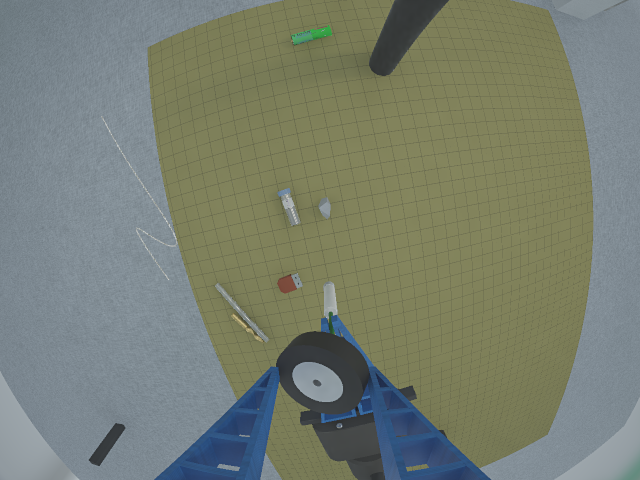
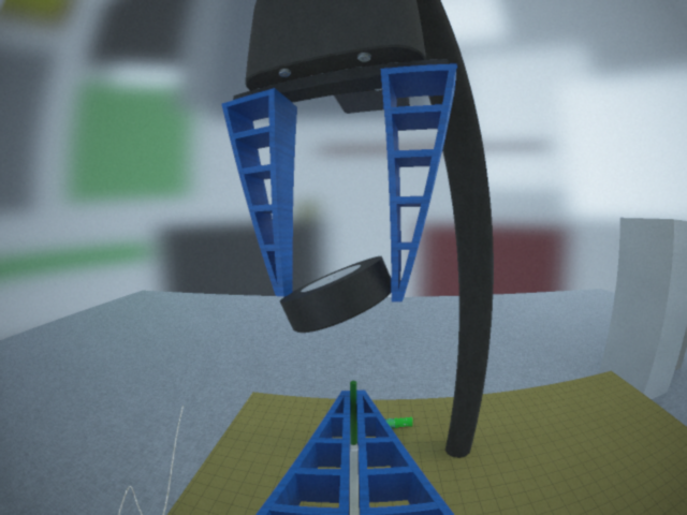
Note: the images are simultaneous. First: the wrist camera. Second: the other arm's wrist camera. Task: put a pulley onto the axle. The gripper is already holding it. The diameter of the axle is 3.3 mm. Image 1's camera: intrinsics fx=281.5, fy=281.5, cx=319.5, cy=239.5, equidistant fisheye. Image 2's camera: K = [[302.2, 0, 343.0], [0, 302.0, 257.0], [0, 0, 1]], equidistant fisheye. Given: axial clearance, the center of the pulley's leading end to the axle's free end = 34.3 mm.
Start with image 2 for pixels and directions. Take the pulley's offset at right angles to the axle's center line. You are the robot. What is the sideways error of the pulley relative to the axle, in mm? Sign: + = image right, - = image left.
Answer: -4 mm

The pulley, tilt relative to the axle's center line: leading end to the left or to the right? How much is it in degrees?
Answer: Right, 22.3 deg

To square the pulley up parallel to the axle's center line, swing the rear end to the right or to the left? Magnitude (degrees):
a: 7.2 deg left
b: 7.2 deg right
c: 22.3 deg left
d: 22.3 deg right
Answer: d
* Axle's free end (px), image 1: x=332, y=336
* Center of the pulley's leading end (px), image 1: x=326, y=366
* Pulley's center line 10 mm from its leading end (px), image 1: x=319, y=378
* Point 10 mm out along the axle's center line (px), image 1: x=332, y=343
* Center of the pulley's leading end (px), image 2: x=343, y=307
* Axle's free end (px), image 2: x=353, y=381
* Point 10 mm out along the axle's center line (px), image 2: x=353, y=361
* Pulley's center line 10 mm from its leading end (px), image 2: x=334, y=285
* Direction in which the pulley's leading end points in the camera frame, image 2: [0.40, 0.92, 0.06]
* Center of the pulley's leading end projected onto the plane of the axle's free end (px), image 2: x=345, y=381
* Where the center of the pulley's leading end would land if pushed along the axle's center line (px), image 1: x=326, y=336

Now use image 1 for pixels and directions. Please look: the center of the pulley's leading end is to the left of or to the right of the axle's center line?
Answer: Left

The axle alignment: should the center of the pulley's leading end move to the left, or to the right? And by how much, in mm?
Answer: Right, 4 mm
